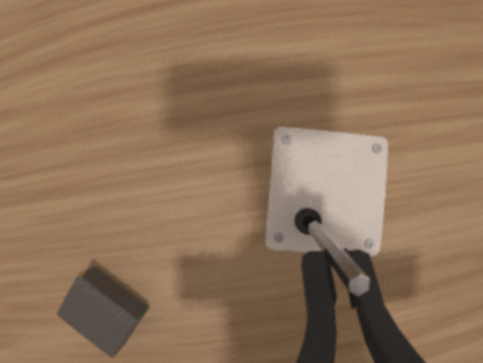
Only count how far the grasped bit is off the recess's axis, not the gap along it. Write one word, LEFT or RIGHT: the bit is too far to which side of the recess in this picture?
LEFT
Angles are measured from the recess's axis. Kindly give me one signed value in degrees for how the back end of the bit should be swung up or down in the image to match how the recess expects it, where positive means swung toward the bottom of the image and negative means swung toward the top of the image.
-6°
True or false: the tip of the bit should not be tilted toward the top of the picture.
True
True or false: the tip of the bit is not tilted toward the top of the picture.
False
